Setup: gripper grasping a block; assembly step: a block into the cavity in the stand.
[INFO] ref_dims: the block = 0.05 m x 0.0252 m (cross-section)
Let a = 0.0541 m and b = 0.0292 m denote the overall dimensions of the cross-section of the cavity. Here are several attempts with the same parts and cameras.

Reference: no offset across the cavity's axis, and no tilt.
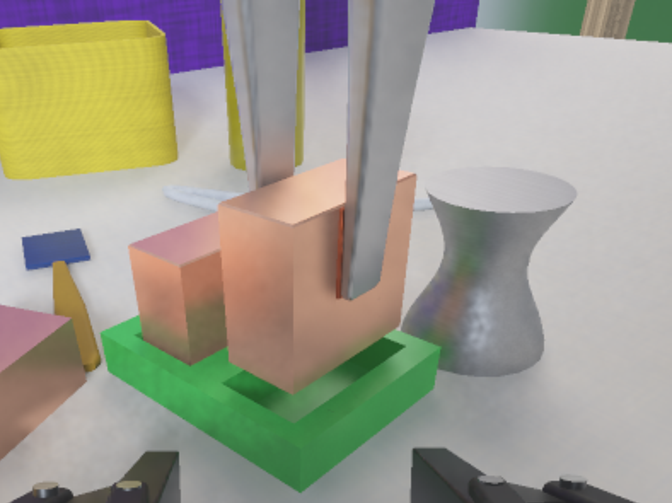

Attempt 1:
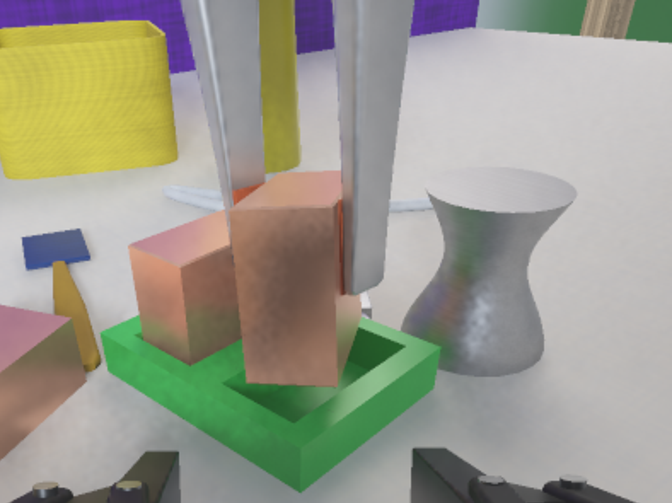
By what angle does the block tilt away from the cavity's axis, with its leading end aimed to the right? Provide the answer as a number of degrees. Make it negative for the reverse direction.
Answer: 4
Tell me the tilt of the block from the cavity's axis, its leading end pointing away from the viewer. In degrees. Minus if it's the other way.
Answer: -8
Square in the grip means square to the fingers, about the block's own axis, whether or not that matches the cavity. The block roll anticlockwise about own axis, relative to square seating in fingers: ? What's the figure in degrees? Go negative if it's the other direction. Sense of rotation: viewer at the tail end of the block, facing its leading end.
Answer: 30
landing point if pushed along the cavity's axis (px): (309, 365)
